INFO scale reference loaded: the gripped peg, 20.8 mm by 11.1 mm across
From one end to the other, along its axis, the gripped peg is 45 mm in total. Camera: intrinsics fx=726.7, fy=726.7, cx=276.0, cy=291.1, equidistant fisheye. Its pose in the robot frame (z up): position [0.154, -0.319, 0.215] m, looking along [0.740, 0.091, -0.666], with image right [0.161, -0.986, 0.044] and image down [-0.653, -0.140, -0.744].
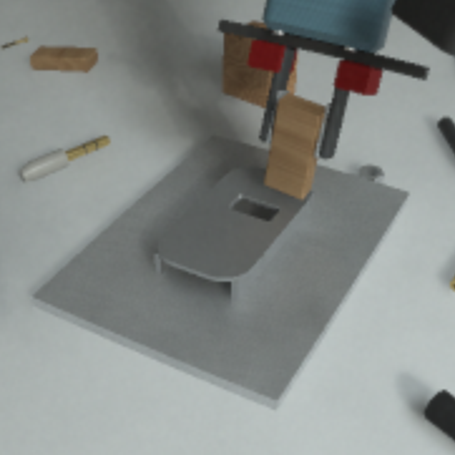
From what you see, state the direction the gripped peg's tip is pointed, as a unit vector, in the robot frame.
[-0.01, 0.11, -0.99]

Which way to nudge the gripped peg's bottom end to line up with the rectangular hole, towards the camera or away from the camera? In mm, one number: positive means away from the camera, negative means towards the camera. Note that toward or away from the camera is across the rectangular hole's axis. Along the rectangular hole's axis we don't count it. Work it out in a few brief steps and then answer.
Tip at (287, 186), rectangular hole at (254, 207)
Gap along the axis ≈ 4.6 mm
Pushed straight in, it lands at (286, 194)
Its miss has a component of 14.7 px away from the camera
Scale that way ≈ 1.2 px/mm
Offset = 14.7 / 1.2 = 12.2 mm
Answer: -12.2

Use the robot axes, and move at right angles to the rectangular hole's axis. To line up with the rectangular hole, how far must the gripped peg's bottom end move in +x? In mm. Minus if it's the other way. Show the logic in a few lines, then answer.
Move right ≈ -15.0 mm, along [0.14, -0.99, 0.00]
Move away from the camera ≈ -12.3 mm, along [0.99, 0.14, 0.00]
x: -15.0 × 0.14 + -12.3 × 0.99 = -14.3 mm
Answer: -14.3

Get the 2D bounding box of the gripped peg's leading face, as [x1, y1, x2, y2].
[262, 173, 311, 200]

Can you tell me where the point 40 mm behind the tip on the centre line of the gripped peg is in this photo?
(301, 114)

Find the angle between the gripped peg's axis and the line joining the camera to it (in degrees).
57°

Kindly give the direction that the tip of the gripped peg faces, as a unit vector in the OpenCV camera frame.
[-0.15, 0.73, 0.67]

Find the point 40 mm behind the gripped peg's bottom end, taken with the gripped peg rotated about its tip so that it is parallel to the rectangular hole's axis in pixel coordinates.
(292, 112)

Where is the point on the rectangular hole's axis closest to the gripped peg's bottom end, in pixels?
(254, 199)
